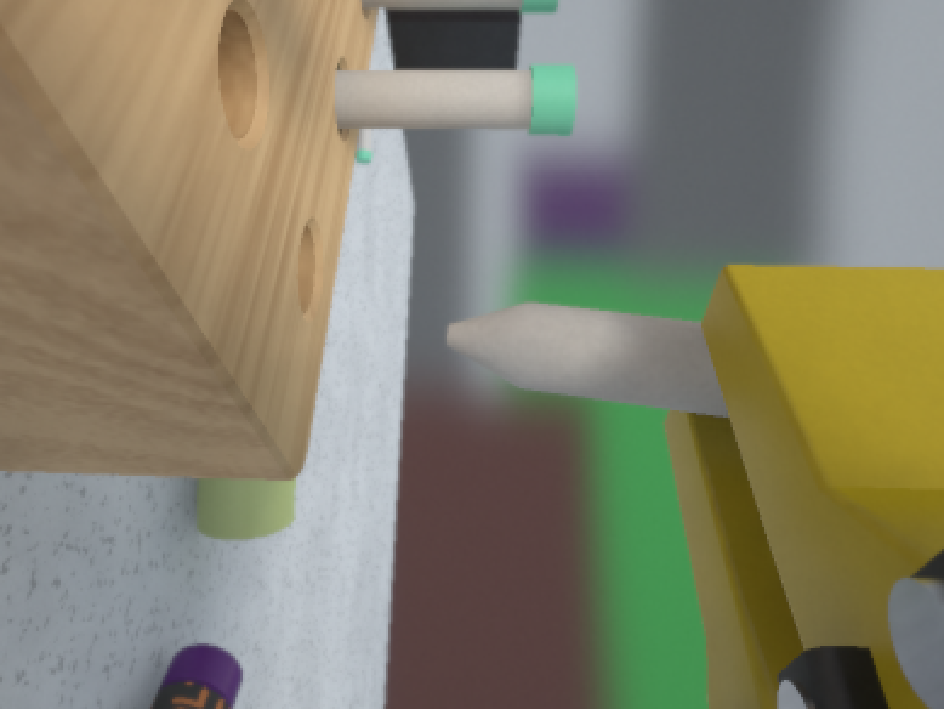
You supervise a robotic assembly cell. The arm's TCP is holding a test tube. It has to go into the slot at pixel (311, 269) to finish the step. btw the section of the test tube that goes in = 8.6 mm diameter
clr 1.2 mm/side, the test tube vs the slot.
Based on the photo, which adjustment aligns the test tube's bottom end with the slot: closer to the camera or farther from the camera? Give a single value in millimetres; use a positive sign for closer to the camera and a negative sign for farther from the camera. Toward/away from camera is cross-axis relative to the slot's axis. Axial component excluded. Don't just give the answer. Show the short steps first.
Tip at [448, 334], slot at [311, 269]
Gap along the axis ≈ 17.2 mm
Pushed straight in, it lands at [283, 331]
Its miss has a component of 25.6 px closer to the camera
Scale that way ≈ 2.29 px/mm
Offset = 25.6 / 2.29 = 11.2 mm
=> -11.2

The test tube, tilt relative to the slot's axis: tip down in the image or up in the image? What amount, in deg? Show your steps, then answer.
Tip at [448, 334]
20 mm back along its center line: [650, 360]
If it were straight, that would be at [646, 338]
The difference has a component of 20.7 px down in the image
At about 10.26 px/mm, that's 20.7 / 10.26 = 2.0 mm
Its tail end leans asin(2.0 / 20) = 6° that way, so its tip points up in the image
=> 6 degrees up

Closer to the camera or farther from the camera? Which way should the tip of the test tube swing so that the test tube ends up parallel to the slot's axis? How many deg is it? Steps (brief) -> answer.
If it were straight, the test tube would be seen about 88° from end-on
It's seen about 83° from end-on
Its tail end leans 88 - 83 = 5° closer to the camera, so its tip points farther from the camera
=> 5 degrees closer
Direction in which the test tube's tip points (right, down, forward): [-0.98, -0.10, 0.17]
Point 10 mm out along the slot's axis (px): [393, 270]
